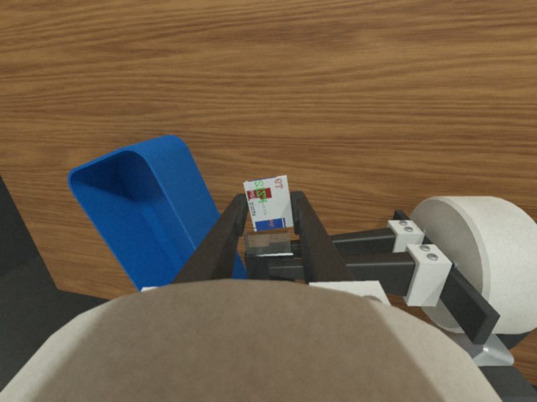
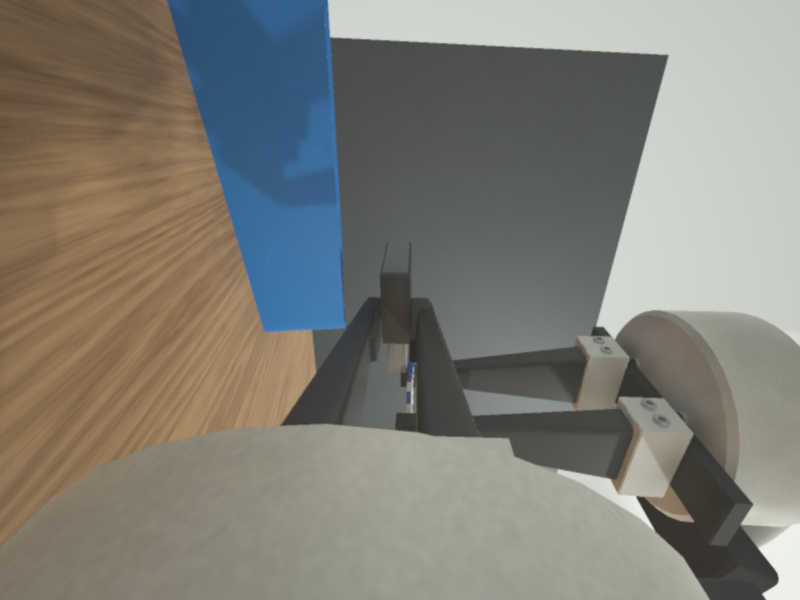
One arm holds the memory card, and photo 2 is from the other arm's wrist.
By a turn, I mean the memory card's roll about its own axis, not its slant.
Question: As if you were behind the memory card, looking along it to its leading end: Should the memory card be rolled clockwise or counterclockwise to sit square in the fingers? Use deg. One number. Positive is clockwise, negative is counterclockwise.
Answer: 0
